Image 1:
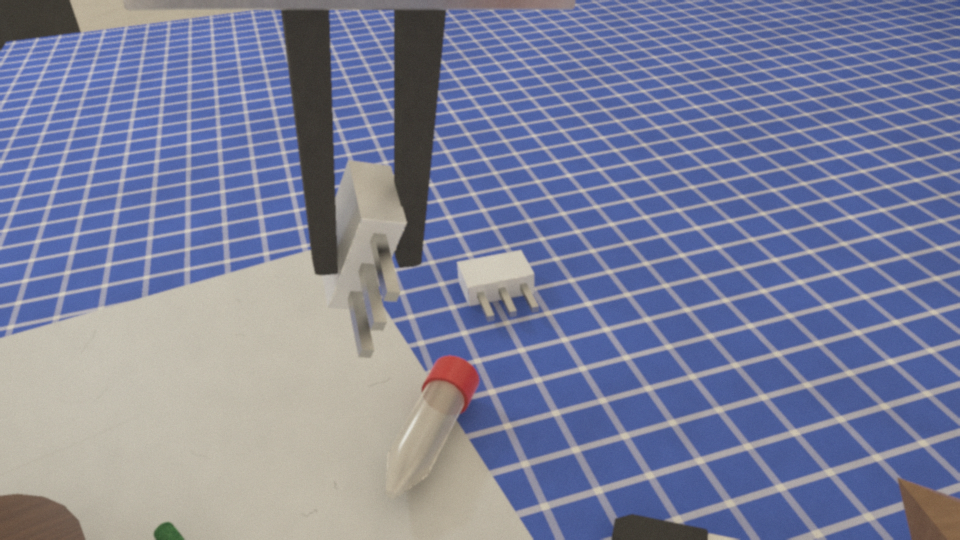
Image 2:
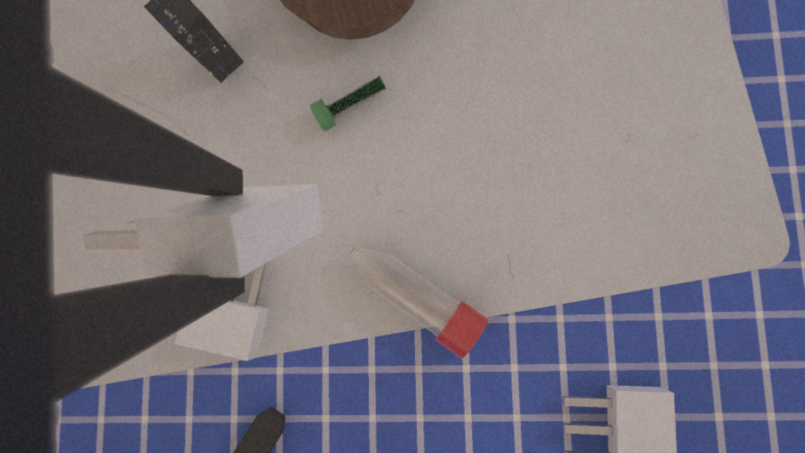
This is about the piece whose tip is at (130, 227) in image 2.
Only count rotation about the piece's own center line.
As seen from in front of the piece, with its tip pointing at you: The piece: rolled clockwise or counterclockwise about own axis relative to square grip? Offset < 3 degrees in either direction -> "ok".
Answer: Clockwise
